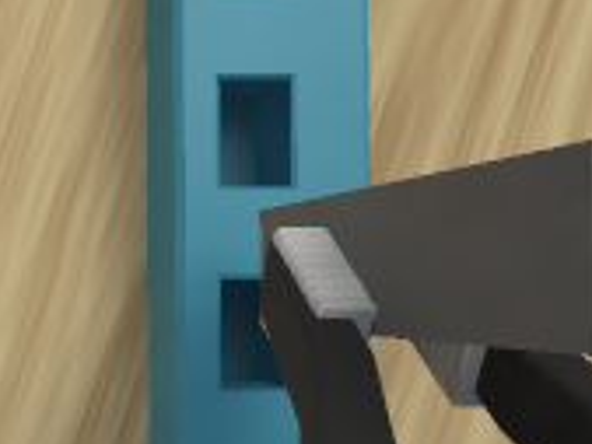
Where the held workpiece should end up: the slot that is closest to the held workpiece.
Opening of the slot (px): (258, 334)
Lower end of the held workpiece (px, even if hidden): (296, 268)
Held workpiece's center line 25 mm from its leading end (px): (360, 264)
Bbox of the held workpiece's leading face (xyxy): [263, 215, 328, 320]
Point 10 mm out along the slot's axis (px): (277, 336)
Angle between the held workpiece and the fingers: 31°
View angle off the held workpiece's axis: 18°
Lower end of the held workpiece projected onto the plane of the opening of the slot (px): (257, 270)

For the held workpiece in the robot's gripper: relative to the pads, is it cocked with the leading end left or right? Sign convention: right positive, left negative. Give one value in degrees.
0

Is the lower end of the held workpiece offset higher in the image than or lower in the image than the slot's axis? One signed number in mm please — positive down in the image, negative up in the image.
-10
